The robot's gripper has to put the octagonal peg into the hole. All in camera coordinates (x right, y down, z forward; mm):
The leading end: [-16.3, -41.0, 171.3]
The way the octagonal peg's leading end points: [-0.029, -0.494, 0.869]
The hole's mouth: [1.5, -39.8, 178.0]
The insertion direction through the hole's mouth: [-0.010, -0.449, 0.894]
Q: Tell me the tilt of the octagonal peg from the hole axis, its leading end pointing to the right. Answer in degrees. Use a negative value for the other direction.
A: -1

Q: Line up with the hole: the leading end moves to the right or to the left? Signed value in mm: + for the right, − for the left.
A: 18

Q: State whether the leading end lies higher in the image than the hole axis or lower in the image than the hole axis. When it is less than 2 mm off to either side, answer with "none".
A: Higher

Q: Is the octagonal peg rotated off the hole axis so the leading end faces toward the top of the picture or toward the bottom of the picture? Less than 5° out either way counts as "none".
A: none
